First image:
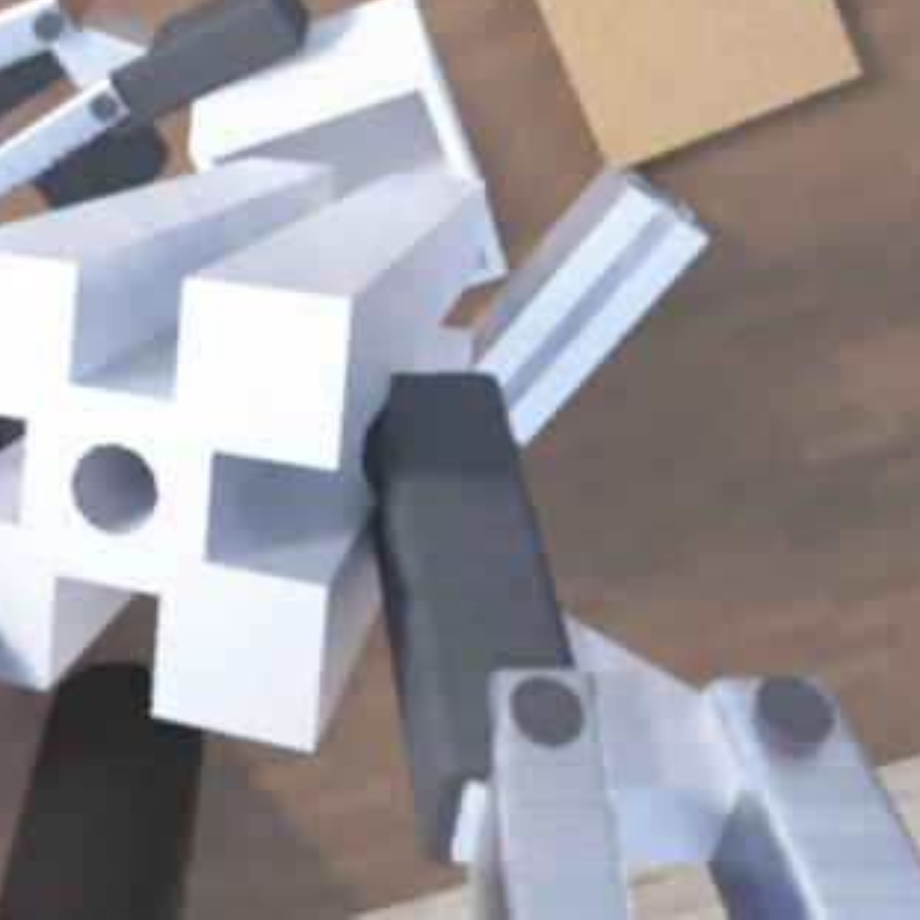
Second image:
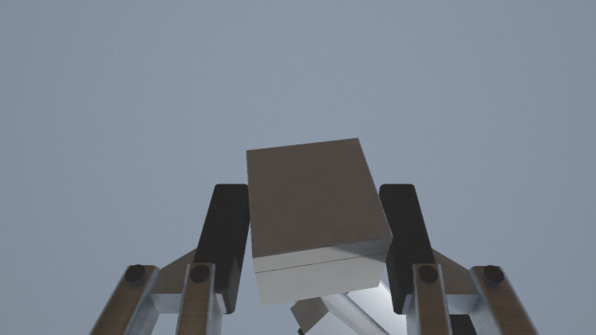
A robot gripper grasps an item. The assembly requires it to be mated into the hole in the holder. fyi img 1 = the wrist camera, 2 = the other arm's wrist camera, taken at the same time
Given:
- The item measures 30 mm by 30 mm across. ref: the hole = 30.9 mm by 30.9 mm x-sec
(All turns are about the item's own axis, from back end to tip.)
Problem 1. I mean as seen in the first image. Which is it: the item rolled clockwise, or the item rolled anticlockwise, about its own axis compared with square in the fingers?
Clockwise

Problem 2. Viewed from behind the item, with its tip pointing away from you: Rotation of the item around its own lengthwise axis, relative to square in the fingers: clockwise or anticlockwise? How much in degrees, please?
5 deg clockwise

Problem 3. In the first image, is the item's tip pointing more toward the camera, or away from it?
Away
